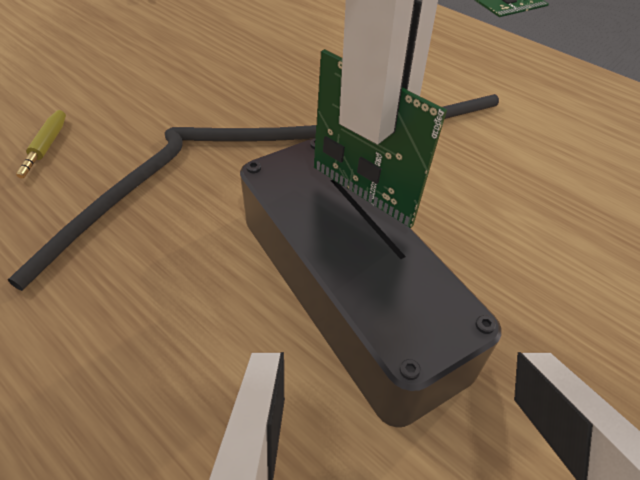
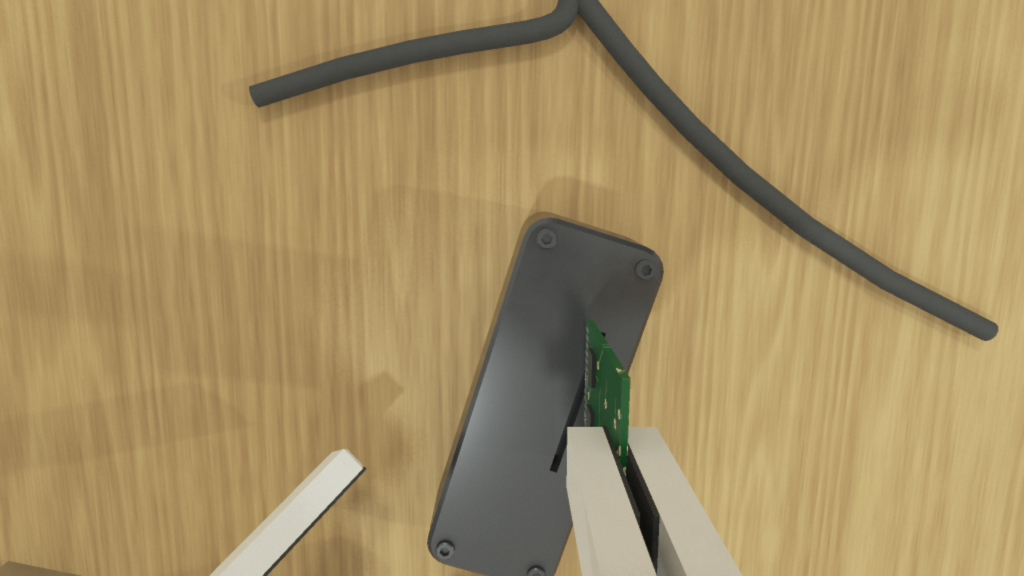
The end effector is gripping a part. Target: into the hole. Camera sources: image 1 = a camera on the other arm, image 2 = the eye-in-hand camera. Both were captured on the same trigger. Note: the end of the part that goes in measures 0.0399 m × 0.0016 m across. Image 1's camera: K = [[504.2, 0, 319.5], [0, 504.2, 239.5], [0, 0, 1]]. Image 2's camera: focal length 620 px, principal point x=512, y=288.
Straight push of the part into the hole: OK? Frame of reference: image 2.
Not yet. Turn the part 18° clockwise, as seen from its tail end. Shift the part 0.0032 m to the left and 0.0031 m away from the viewer. Then guide it straight in.
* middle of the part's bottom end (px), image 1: x=361, y=195
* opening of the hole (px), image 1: x=365, y=216
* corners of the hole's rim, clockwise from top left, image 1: x=330, y=180, x=335, y=178, x=406, y=256, x=400, y=259
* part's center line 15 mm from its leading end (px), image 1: x=367, y=159
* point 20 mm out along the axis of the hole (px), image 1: x=372, y=170
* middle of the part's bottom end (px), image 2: x=587, y=396
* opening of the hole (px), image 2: x=577, y=403
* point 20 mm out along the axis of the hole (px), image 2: x=586, y=435
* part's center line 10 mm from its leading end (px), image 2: x=594, y=411
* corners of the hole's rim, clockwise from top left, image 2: x=598, y=331, x=606, y=333, x=556, y=472, x=549, y=470
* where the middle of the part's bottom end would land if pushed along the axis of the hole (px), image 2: x=584, y=388
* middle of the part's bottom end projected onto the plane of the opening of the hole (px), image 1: x=359, y=207
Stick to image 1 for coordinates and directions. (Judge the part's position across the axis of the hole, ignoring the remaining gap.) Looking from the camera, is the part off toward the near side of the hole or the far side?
Far side
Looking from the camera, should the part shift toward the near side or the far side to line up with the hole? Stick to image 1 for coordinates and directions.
Near side
